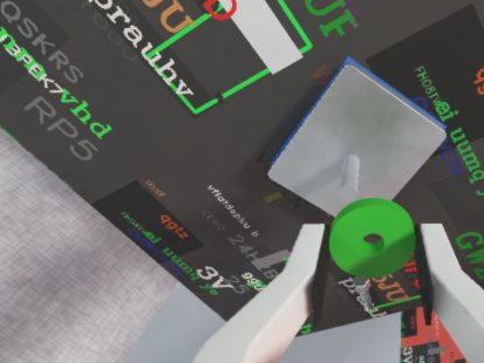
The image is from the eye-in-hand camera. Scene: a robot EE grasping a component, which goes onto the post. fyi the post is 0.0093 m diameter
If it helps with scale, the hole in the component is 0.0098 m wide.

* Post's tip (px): [347, 193]
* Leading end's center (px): [372, 233]
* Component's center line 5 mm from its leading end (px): [372, 242]
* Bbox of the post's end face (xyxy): [338, 185, 357, 201]
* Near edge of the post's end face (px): [347, 185]
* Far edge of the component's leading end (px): [369, 267]
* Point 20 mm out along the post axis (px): [344, 221]
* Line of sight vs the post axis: 34.7°
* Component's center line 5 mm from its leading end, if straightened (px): [372, 242]
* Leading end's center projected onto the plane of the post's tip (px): [372, 200]

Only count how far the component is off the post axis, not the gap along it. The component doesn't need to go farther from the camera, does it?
No, it doesn't.

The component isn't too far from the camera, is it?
Yes, it is.

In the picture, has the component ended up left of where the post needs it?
No

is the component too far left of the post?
no

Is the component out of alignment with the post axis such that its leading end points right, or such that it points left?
Left

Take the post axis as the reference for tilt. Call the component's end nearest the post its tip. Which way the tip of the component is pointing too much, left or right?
It points too much to the left.

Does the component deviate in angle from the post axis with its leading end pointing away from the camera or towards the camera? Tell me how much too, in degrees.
Away, 1.5°
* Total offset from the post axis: 12.7 mm
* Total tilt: 2.8°
